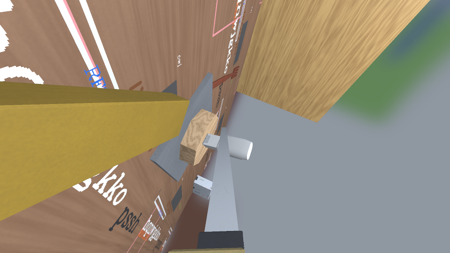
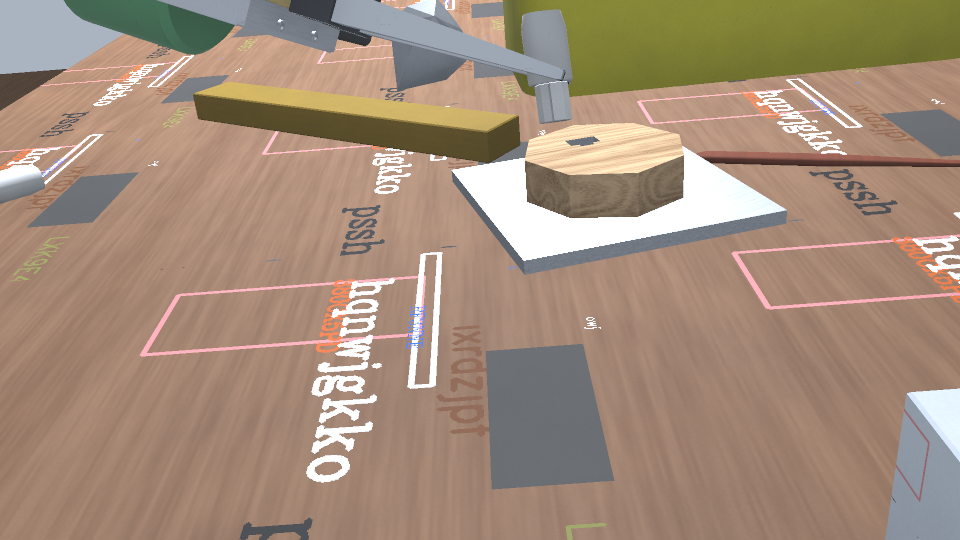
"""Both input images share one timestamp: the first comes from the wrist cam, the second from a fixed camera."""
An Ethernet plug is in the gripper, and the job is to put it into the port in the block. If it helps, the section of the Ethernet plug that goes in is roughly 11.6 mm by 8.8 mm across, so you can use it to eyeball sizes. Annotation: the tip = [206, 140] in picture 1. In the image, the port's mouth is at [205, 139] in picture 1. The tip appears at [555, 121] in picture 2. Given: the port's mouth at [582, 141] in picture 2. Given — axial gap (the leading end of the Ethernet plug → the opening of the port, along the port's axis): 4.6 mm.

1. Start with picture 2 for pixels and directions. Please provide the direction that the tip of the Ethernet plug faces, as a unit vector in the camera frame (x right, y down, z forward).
[0.14, 0.99, 0.09]

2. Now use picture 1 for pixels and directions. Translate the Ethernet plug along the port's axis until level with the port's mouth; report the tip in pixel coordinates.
[202, 138]

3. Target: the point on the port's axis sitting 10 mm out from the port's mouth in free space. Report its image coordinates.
[213, 143]

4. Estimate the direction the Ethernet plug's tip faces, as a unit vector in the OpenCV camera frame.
[-0.90, -0.17, 0.40]

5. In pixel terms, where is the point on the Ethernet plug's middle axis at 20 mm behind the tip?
[225, 144]

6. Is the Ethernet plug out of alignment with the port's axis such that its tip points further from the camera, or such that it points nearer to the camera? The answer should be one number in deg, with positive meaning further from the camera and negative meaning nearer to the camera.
19

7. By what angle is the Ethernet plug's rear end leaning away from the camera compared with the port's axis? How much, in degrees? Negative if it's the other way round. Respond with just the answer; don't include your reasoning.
-19

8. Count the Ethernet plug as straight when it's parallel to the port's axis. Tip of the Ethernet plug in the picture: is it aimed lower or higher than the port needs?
lower

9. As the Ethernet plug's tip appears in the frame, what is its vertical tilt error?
Tip tilted down

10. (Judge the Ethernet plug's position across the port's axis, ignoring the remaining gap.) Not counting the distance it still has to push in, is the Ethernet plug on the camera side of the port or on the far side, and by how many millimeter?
On the camera side, 15.7 mm.

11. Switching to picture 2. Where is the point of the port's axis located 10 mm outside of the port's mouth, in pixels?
[581, 115]

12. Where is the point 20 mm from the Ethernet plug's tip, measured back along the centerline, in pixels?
[549, 71]

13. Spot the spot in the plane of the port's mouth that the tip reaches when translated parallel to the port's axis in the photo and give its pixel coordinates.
[556, 132]
